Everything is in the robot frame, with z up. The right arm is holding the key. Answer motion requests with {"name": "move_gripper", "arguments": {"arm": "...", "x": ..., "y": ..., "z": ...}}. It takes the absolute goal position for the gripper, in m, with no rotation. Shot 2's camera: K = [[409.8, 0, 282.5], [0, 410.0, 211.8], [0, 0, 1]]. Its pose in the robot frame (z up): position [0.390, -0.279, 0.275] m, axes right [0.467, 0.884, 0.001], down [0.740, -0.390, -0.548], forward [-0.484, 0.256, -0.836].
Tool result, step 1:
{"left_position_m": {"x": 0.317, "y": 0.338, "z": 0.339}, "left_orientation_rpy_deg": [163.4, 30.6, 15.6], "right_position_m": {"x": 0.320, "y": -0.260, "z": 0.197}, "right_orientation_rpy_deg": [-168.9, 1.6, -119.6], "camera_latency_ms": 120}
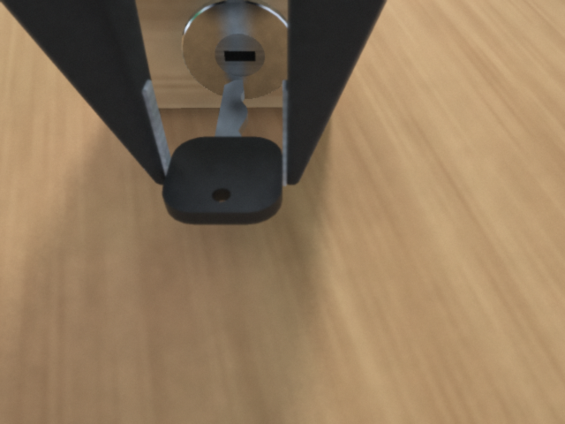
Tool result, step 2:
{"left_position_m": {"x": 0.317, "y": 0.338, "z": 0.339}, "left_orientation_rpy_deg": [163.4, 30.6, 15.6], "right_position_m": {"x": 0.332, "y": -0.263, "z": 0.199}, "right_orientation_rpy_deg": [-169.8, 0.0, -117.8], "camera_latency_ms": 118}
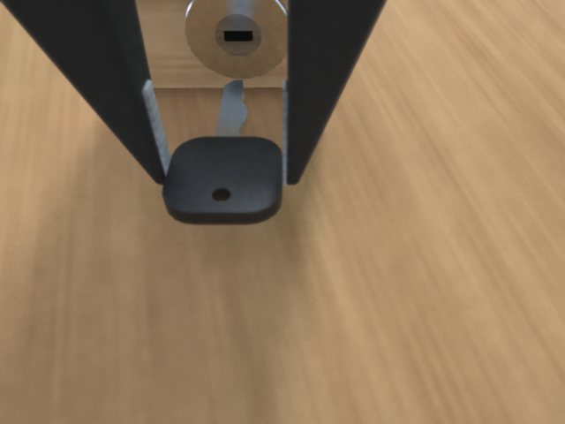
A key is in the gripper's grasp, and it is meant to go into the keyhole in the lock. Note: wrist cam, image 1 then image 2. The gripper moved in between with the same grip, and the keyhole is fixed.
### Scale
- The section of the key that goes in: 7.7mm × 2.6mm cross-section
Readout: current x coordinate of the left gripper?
0.317
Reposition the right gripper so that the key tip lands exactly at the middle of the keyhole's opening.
{"name": "move_gripper", "arguments": {"arm": "right", "x": 0.321, "y": -0.257, "z": 0.206}}
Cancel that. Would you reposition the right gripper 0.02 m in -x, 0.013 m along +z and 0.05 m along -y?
{"name": "move_gripper", "arguments": {"arm": "right", "x": 0.312, "y": -0.313, "z": 0.212}}
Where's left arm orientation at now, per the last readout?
[163.4, 30.6, 15.6]
